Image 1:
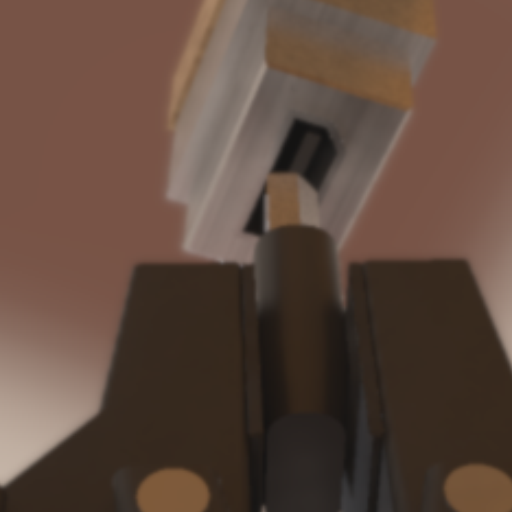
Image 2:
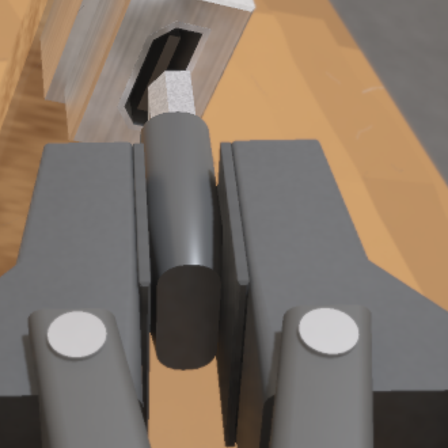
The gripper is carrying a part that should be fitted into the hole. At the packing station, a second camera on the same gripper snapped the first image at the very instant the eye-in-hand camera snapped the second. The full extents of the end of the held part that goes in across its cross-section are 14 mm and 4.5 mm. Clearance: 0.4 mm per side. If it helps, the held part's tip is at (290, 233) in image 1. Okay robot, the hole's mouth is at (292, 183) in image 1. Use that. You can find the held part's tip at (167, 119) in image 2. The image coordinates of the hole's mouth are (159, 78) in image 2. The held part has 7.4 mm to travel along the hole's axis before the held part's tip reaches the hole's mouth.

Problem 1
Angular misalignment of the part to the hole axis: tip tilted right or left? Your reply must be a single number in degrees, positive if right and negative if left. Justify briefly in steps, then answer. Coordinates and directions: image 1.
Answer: Tip at (290, 233)
20 mm back along its center line: (299, 391)
If it were straight, that would be at (284, 390)
The difference has a component of 14.6 px right
At about 12.4 px/mm, that's 14.6 / 12.4 = 1.2 mm
Its back end leans asin(1.2 / 20) = 3° that way, so its tip points left
Answer: -3
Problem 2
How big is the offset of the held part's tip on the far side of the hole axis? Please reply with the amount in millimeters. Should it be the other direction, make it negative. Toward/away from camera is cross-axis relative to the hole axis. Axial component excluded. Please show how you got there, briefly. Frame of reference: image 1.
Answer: Image 1: tip at (290, 233), hole at (292, 183)
Image 2: tip at (167, 119), hole at (159, 78)
Let g be the gap along the axis, d the offset away from image 1's camera, and s the offset to the right in image 1
s ≈ -0.1 mm
In image 1 it looks 4.5 mm out along the axis: 0.61 g + 0.79 d = 4.5
In image 2 it looks 4.7 mm out along the axis: 0.62 g - 0.77 d - 0.13 s = 4.7
Solving: g = 7.5 mm, d = -0.1 mm
Answer: -0.1
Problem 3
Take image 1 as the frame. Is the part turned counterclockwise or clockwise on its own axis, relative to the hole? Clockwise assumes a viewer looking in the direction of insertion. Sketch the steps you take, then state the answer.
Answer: Across its tip, its midline runs from (265, 233) to (315, 232)
Matched to the hole, that would run from (267, 226) to (313, 239)
So it's rolled about 19° counterclockwise
Answer: Counterclockwise
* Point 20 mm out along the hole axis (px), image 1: (288, 328)
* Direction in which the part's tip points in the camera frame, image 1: [0.01, -0.62, 0.79]
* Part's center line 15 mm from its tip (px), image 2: (177, 213)
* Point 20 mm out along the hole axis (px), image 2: (181, 196)
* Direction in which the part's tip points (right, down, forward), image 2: [-0.02, -0.61, 0.79]
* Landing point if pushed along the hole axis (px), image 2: (159, 78)
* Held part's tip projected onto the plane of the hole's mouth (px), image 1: (292, 183)
